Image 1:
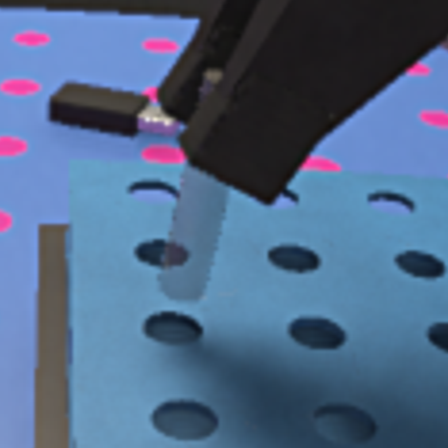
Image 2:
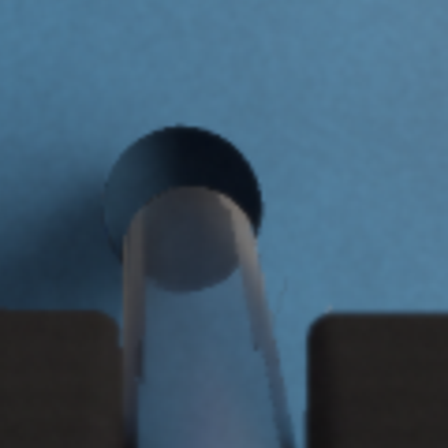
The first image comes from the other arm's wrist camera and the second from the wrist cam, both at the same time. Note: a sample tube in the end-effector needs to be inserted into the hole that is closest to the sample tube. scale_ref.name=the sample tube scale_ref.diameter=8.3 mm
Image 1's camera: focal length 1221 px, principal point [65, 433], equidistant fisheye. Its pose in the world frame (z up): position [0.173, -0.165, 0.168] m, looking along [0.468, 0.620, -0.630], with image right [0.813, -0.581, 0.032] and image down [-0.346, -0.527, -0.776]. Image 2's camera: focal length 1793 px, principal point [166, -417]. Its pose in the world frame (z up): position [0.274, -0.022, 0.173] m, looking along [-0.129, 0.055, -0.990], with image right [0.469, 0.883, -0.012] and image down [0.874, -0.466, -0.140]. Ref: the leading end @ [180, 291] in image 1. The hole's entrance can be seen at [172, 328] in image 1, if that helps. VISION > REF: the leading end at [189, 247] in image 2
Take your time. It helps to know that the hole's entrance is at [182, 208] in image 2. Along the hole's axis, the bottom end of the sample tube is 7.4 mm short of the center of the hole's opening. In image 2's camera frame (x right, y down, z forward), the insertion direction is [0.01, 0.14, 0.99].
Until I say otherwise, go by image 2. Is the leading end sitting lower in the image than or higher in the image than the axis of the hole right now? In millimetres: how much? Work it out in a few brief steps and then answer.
Leading end at [189, 247], hole at [182, 208]
Gap along the axis ≈ 7.4 mm
Pushed straight in, it lands at [189, 222]
Its miss has a component of 13.7 px down in the image
Scale that way ≈ 15.63 px/mm
Offset = 13.7 / 15.63 = 0.9 mm
So: lower, 0.9 mm
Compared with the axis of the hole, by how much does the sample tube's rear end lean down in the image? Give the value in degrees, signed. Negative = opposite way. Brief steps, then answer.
Leading end at [189, 247]
20 mm back along its center line: [202, 388]
If it were straight, that would be at [190, 335]
The difference has a component of 53.6 px down in the image
At about 20.49 px/mm, that's 53.6 / 20.49 = 2.6 mm
Its rear end leans asin(2.6 / 20) = 7° that way, so its leading end points up in the image
So: 7
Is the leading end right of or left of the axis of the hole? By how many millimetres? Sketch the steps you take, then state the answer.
Leading end at [189, 247], hole at [182, 208]
Gap along the axis ≈ 7.4 mm
Pushed straight in, it lands at [189, 222]
Its miss has a component of 7.2 px right
Scale that way ≈ 15.04 px/mm
Offset = 7.2 / 15.04 = 0.5 mm
So: right, 0.5 mm
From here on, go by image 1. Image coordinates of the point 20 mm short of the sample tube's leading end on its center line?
[204, 188]
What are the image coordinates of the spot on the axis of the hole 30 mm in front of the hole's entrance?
[187, 177]
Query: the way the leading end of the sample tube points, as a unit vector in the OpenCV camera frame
[-0.16, 0.80, 0.58]
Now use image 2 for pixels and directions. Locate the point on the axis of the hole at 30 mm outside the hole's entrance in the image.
[180, 331]
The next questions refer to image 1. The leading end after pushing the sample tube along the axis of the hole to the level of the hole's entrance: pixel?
[176, 326]
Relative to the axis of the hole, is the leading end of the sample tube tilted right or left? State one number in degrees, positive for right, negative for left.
-7
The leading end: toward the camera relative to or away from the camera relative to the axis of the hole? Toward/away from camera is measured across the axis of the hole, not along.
away
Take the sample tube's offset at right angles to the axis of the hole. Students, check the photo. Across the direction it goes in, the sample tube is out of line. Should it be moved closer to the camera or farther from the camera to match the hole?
Closer
